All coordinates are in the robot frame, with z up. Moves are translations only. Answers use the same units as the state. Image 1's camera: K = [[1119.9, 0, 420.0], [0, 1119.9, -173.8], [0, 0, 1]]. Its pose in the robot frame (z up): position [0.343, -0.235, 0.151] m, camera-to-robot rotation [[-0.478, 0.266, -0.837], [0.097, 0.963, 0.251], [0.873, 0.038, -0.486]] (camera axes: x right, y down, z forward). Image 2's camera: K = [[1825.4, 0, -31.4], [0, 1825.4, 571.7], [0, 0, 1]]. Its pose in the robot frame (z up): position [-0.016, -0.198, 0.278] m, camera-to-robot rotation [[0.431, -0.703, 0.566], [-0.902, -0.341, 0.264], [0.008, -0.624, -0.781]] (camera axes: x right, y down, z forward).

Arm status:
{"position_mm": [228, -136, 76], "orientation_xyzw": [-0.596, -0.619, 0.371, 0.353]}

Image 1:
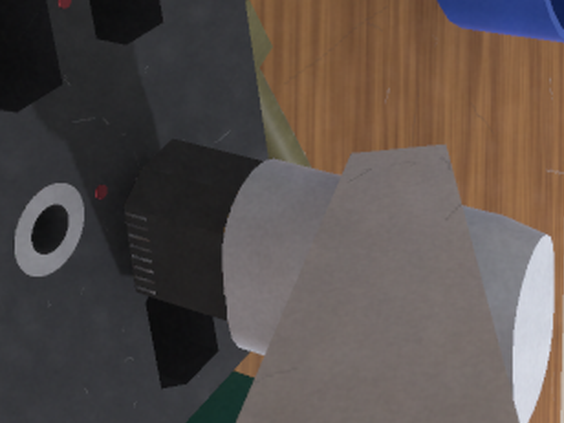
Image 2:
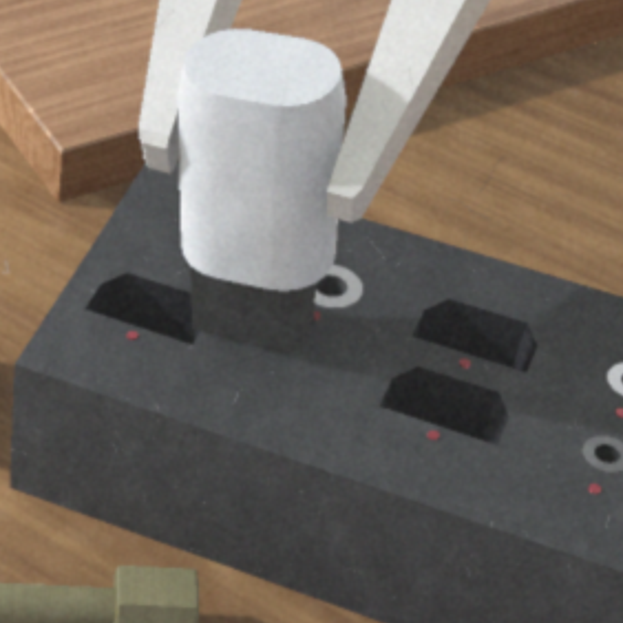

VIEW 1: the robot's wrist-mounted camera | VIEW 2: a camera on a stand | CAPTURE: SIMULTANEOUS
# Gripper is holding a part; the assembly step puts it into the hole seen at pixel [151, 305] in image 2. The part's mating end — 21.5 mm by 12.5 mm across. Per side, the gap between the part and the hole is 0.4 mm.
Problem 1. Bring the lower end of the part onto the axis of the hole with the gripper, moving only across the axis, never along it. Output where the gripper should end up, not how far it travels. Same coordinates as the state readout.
[224, -116, 76]
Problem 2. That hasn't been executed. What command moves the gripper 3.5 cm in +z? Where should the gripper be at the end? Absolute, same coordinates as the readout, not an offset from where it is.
[228, -136, 111]
